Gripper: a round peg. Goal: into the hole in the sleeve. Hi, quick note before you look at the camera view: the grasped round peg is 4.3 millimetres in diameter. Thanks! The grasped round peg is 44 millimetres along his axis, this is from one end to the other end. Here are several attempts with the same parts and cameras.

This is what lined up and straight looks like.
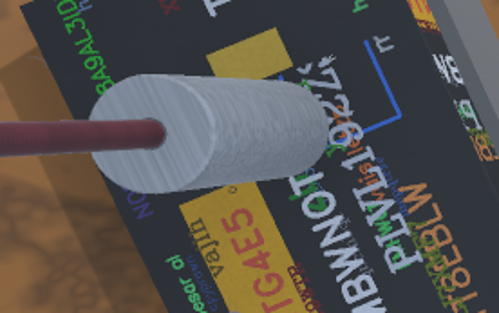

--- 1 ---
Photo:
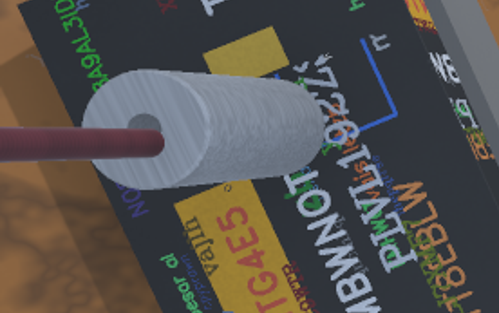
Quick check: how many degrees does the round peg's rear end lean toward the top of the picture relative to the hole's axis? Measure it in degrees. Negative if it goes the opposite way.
1

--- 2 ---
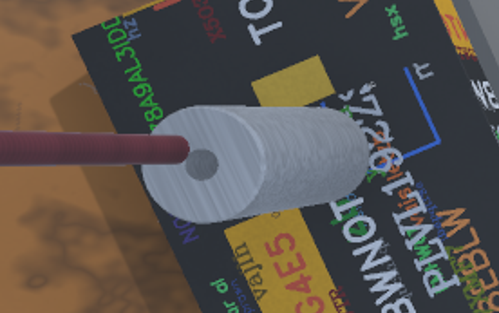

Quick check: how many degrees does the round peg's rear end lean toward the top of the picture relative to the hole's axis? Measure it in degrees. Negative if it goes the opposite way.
4

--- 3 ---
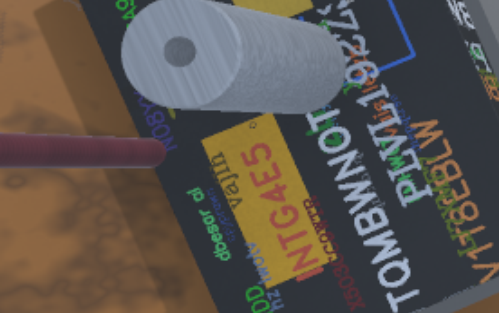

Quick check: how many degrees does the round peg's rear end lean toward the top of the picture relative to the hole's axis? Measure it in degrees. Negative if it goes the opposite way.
2

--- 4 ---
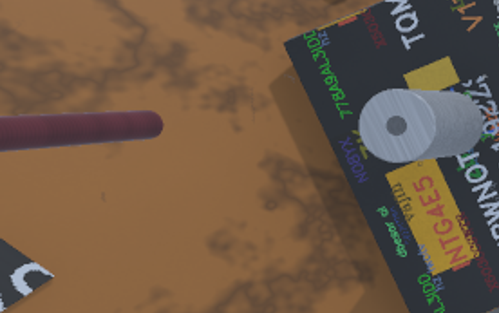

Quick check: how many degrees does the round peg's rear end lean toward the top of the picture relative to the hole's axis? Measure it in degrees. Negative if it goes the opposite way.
-2
